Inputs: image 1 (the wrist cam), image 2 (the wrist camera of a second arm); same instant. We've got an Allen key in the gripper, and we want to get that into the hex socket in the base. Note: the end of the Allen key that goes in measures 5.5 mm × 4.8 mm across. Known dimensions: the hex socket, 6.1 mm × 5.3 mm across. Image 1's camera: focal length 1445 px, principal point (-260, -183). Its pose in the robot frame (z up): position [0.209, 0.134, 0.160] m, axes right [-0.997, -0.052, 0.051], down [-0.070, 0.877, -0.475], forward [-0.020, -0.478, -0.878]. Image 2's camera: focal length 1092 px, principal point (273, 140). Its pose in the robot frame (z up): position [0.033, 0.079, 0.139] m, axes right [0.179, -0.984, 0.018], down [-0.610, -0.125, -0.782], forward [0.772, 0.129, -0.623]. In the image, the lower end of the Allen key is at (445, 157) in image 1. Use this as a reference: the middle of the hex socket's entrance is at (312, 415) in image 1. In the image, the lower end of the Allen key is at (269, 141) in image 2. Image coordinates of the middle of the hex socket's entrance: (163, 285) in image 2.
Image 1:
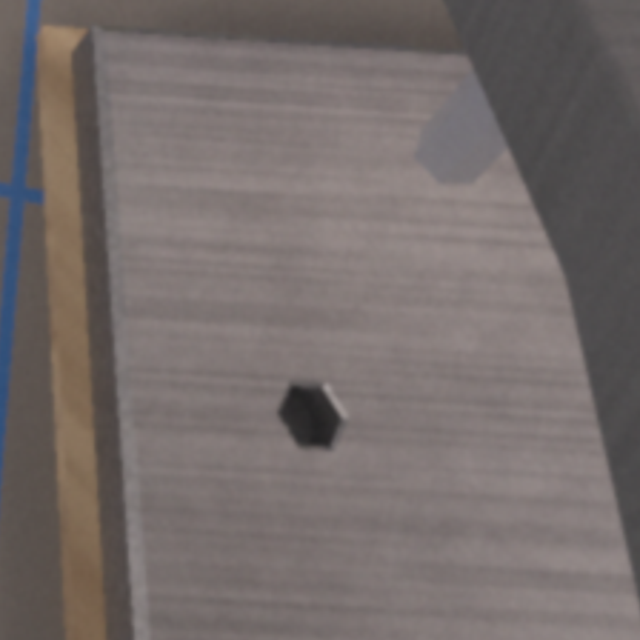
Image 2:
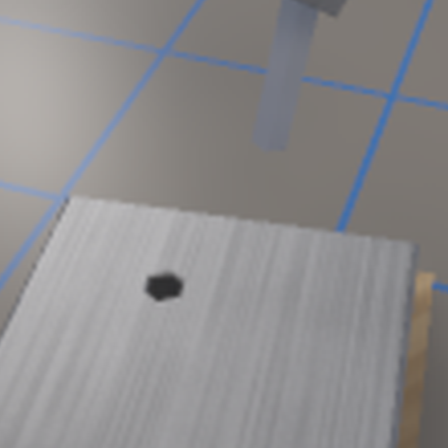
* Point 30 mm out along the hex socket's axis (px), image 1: (466, 372)
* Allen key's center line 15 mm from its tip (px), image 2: (290, 49)
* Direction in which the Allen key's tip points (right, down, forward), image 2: [-0.18, 0.79, 0.58]
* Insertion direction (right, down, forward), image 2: [-0.02, 0.78, 0.62]
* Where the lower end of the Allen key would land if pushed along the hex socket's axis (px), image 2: (266, 302)
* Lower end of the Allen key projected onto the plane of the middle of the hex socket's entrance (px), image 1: (294, 242)

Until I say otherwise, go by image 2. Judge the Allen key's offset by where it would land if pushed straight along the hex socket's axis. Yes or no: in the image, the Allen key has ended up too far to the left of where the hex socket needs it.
No

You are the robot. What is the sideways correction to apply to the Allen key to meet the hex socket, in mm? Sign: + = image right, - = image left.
-15.8 mm

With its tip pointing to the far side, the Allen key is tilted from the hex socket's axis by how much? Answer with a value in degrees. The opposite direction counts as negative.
-1.7

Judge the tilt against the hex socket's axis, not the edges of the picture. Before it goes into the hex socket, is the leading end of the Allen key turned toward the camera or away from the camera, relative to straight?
toward

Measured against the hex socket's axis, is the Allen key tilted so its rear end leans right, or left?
Right

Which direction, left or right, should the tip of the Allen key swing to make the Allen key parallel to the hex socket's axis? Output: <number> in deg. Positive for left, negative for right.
-9.5

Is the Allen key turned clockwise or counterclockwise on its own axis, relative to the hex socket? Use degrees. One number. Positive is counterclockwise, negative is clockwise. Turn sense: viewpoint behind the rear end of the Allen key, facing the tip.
+3.0

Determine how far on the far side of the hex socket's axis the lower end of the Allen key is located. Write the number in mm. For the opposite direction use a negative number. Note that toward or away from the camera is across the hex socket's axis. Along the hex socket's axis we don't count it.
-4.3

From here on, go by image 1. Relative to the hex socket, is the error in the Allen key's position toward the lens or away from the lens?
Away from the lens
